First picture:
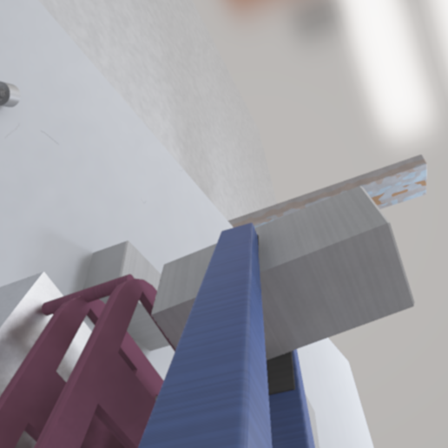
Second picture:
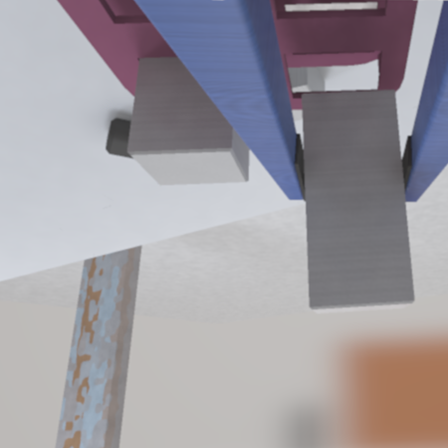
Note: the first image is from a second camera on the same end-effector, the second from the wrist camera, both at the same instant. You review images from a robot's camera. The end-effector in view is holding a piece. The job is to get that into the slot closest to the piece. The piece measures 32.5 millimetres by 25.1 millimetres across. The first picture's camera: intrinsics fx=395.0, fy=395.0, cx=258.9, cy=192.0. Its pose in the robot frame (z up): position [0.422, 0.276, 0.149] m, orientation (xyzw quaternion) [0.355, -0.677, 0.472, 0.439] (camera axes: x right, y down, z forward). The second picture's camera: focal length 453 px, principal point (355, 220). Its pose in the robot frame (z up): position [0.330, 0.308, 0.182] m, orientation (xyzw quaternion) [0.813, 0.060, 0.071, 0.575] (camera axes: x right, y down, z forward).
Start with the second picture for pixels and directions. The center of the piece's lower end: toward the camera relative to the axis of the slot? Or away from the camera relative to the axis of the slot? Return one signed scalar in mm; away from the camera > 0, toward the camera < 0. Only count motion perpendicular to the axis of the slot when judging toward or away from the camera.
6
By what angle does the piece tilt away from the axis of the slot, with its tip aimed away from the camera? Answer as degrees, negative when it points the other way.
-5
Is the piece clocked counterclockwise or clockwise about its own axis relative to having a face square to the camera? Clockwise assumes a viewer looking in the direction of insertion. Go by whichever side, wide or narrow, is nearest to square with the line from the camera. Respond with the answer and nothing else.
clockwise
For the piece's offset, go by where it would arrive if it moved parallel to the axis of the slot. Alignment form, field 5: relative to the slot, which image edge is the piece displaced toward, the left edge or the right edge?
Right edge
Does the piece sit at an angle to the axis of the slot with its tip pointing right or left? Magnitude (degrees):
1° left
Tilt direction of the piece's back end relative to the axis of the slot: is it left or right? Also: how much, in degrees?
1° right
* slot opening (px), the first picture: (156, 354)
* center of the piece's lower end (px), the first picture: (179, 322)
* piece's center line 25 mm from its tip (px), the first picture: (247, 296)
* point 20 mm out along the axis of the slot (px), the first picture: (211, 338)
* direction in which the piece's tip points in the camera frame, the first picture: [-0.92, 0.38, 0.10]
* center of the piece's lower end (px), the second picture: (348, 108)
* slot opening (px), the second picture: (334, 76)
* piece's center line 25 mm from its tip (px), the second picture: (352, 171)
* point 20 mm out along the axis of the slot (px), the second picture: (336, 123)
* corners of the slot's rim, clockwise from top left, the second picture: (283, 53), (382, 50), (377, 95), (292, 98)
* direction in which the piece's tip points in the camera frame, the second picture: [-0.06, -0.97, 0.25]
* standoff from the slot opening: 10 mm
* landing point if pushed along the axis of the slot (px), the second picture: (347, 86)
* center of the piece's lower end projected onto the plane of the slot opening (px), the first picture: (154, 330)
